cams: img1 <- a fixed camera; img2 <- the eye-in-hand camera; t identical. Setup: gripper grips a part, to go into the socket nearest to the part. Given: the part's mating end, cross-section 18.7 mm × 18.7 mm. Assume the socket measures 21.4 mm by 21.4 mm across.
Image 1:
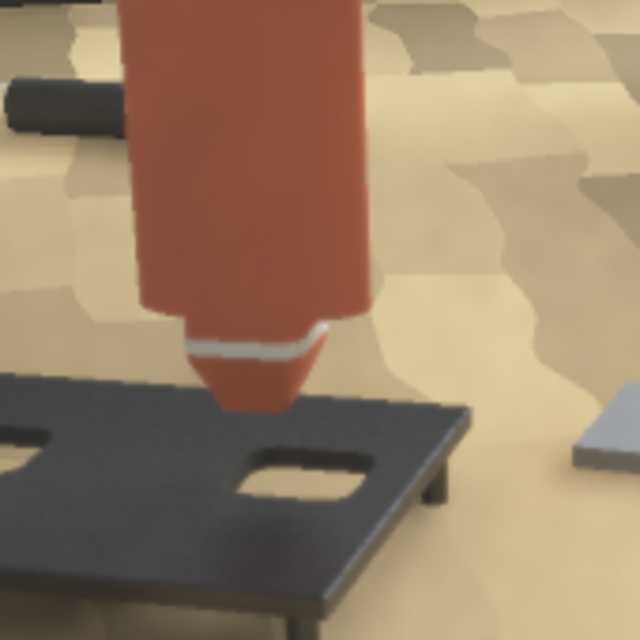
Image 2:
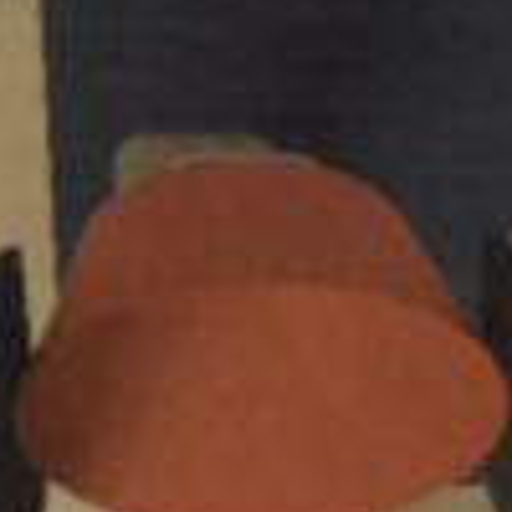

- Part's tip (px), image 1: x=260, y=401
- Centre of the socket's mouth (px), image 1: x=300, y=472
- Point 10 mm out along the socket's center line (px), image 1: x=297, y=412
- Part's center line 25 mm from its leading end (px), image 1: x=251, y=243
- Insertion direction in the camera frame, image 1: [0.03, 0.88, 0.48]
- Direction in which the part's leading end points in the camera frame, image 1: [0.04, 0.88, 0.47]
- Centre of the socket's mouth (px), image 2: x=199, y=219
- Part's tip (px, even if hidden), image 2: x=244, y=223
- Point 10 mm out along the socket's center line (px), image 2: x=197, y=231
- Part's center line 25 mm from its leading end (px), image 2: x=248, y=260
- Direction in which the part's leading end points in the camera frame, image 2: [-0.15, -0.32, 0.94]
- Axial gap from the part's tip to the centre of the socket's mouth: 11.7 mm
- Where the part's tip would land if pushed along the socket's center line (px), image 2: x=243, y=209
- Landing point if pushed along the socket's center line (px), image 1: x=263, y=472

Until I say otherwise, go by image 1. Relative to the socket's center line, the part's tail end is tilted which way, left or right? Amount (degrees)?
0.4 deg left

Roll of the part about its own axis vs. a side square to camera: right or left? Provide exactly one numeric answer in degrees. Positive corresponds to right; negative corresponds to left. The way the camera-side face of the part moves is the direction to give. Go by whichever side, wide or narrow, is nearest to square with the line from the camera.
-18.4

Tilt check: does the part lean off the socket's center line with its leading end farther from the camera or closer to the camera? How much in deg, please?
0.7 deg closer

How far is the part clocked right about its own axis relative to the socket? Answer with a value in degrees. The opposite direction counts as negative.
1.1

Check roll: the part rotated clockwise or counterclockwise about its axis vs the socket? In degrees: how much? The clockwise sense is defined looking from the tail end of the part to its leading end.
1.1 deg counterclockwise

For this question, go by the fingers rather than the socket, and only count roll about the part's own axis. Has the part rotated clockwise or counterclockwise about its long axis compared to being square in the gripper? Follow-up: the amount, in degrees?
0.8 deg clockwise

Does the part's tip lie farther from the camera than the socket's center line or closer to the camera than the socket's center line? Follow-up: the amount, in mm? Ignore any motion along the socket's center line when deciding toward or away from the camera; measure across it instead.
0.7 mm farther

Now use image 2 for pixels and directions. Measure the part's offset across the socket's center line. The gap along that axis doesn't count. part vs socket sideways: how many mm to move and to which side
5.8 mm, left

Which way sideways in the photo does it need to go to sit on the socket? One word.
left
